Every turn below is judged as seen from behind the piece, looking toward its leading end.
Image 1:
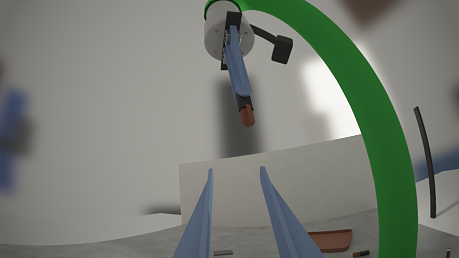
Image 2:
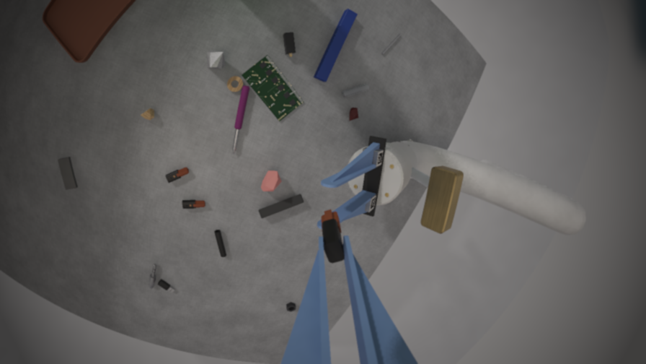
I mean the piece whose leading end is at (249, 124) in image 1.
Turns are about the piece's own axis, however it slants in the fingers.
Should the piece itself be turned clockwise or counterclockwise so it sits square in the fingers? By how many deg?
Clockwise, 16 degrees
